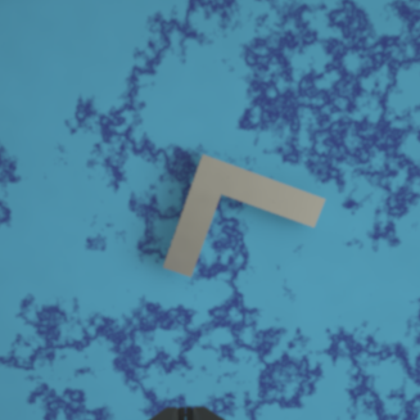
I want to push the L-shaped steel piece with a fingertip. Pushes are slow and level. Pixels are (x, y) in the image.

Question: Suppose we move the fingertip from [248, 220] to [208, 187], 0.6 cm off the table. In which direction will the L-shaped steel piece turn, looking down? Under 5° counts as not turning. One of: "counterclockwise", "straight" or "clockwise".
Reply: straight
